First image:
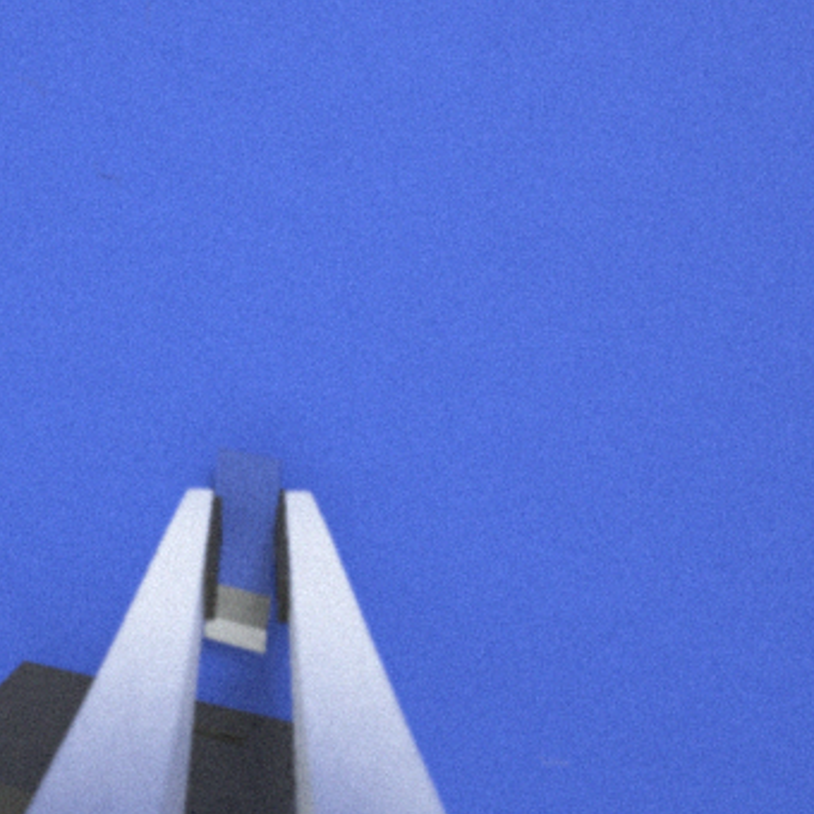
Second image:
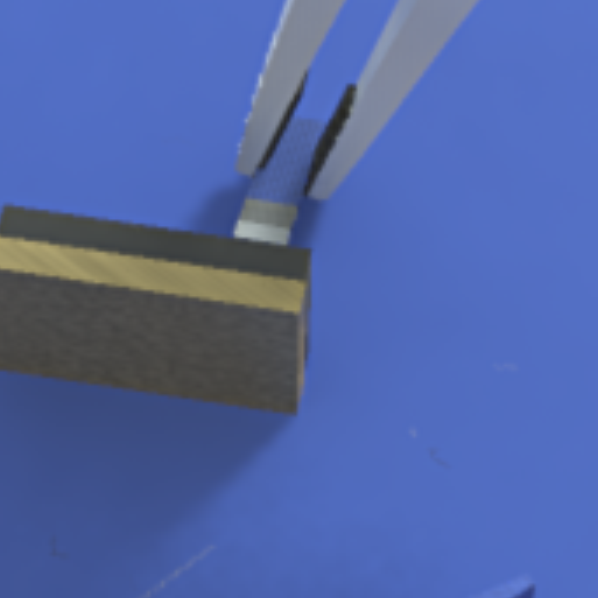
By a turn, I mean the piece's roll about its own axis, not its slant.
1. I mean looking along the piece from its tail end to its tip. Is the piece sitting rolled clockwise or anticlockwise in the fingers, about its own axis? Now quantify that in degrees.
Clockwise, 19.3 degrees
